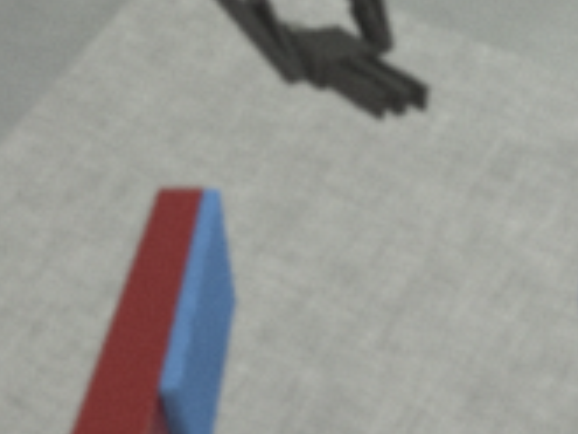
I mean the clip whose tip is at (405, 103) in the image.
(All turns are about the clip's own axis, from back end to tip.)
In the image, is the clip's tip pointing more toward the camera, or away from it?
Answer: toward
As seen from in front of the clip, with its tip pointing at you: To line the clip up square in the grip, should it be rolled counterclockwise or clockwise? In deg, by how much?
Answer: counterclockwise, 9°
